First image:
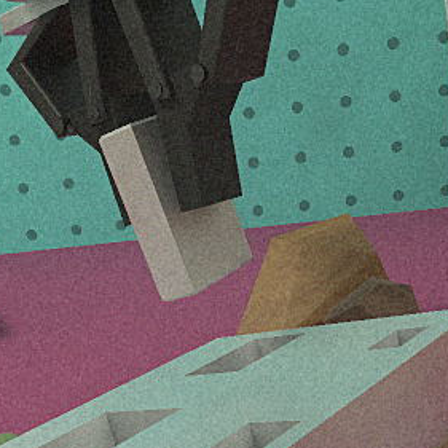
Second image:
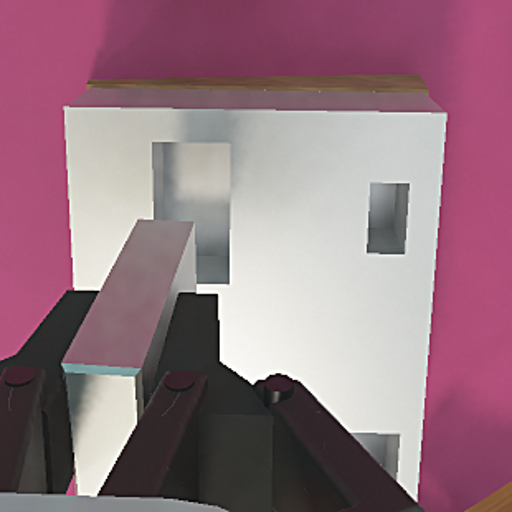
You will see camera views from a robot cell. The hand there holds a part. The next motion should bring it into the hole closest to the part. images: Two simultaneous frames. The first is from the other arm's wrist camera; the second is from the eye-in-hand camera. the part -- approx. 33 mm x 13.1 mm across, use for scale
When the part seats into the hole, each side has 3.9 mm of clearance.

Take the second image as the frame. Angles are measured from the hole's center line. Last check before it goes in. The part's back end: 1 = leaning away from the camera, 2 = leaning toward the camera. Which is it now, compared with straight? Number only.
1

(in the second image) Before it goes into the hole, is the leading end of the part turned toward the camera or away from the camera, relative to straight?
toward

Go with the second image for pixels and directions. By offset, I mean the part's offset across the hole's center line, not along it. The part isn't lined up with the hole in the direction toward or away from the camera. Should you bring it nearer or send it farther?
Nearer

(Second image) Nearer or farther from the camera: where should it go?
nearer

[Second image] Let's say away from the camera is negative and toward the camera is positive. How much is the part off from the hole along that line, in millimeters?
-7 mm

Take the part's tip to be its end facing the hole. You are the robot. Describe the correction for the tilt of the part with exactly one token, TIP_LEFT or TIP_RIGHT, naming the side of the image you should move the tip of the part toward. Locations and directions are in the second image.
TIP_LEFT

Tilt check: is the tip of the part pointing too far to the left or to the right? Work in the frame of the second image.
right

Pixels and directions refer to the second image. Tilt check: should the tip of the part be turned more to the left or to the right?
left
